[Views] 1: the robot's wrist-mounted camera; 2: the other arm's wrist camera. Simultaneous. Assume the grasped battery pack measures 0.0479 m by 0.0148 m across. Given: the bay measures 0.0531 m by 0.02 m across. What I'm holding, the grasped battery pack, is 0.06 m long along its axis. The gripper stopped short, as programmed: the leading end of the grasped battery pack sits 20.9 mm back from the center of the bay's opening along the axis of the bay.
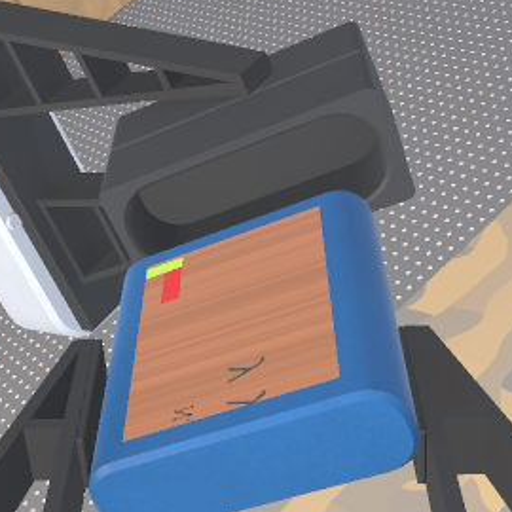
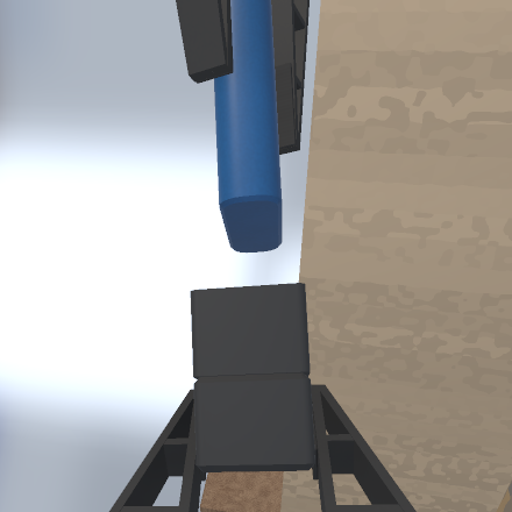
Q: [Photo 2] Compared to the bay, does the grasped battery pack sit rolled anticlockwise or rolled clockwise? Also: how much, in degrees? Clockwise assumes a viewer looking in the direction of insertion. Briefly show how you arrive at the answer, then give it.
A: Across its leading end, its midline runs from x=229, y=231 to x=278, y=228
Matched to the bay, that would run from x=229, y=231 to x=278, y=228
So it's rolled about 0°
Final answer: 0°

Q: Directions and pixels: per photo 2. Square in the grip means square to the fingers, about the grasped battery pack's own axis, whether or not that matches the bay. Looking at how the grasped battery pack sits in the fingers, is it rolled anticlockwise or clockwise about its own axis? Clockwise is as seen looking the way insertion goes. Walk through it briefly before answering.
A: Across its leading end, its midline runs from x=229, y=231 to x=278, y=228
Square in the fingers, that would run from x=231, y=234 to x=276, y=225
So it's rolled about 19° anticlockwise
Final answer: anticlockwise

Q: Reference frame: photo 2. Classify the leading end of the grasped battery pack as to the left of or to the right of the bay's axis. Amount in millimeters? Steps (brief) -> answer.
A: Leading end at x=253, y=230, bay at x=252, y=309
Gap along the axis ≈ 20.9 mm
Pushed straight in, it lands at x=257, y=307
Its miss has a component of 5.2 px to the right
Scale that way ≈ 3.87 px/mm
Offset = 5.2 / 3.87 = 1.3 mm
Final answer: 1.3 mm right

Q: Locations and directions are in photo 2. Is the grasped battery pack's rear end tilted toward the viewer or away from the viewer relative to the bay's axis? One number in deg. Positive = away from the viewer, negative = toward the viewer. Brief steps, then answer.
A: Leading end at x=253, y=230
50 mm back along its center line: x=245, y=52
If it were straight, that would be at x=245, y=52
The difference has a component of 0.2 px toward the viewer
At about 2.0 px/mm, that's 0.2 / 2.0 = 0.1 mm
Its rear end leans asin(0.1 / 50) = 0° that way
Final answer: 0

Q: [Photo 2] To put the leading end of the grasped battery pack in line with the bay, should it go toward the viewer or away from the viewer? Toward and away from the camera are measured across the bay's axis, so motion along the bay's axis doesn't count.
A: away

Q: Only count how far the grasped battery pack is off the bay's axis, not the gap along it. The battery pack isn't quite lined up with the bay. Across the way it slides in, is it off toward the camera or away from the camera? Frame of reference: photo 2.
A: toward

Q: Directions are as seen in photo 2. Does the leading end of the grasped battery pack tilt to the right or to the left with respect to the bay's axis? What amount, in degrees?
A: 0°

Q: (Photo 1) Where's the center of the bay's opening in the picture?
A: x=253, y=195

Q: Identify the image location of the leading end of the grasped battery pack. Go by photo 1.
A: x=246, y=256

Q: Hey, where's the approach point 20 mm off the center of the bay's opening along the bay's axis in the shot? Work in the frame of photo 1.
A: x=253, y=244

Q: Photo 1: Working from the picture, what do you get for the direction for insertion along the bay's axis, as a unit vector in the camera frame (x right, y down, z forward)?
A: [0.16, -0.51, 0.85]

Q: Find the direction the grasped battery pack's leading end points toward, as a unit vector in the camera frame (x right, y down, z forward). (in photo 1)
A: [0.16, -0.51, 0.85]

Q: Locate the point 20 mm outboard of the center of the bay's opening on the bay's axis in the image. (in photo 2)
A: x=248, y=235

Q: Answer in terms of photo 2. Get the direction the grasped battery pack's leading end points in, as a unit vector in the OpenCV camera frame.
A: [0.03, 0.99, -0.13]

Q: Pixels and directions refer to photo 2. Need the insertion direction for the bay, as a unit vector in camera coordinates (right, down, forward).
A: [0.03, 0.99, -0.13]

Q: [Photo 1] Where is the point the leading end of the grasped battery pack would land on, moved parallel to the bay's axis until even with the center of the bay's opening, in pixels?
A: x=246, y=204

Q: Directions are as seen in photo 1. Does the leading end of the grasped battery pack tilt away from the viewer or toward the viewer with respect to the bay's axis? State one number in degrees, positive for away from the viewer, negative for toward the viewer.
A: 0
